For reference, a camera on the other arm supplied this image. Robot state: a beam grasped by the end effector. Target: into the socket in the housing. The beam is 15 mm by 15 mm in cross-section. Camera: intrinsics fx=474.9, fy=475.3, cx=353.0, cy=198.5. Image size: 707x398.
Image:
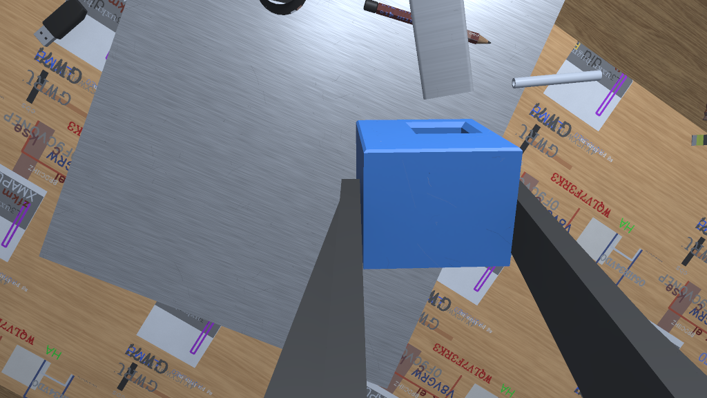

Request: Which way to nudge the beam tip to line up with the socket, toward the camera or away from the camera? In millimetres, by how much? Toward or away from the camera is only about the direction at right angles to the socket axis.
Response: Toward, 18.1 mm
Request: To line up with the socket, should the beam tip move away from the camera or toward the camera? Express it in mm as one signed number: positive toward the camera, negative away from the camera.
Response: 18.1
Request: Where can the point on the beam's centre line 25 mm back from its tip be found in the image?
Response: [436, 7]
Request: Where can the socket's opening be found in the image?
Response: [441, 127]
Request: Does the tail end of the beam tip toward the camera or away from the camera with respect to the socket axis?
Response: Toward
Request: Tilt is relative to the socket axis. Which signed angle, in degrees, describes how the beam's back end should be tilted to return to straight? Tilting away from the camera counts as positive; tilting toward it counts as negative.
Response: +3°
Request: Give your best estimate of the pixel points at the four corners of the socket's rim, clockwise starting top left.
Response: [411, 122], [461, 122], [476, 132], [419, 132]
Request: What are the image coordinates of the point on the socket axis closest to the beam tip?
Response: [443, 98]
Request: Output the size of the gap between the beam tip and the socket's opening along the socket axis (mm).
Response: 8.0 mm
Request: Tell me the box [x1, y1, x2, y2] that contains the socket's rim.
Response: [411, 122, 476, 132]
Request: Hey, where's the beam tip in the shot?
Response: [447, 91]
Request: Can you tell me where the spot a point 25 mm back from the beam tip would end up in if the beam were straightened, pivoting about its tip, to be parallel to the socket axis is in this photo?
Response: [452, 6]
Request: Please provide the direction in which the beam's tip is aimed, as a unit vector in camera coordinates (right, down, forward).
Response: [0.19, 0.92, 0.33]
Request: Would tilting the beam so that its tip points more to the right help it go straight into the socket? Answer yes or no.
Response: no
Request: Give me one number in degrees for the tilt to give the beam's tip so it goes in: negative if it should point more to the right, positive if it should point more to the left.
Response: +11°
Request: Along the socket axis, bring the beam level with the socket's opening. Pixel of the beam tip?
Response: [446, 117]
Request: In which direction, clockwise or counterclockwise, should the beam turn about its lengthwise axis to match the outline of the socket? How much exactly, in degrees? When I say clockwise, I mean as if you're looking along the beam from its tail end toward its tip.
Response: Counterclockwise, 11°
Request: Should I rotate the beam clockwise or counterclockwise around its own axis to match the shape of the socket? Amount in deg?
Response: Counterclockwise, 11°
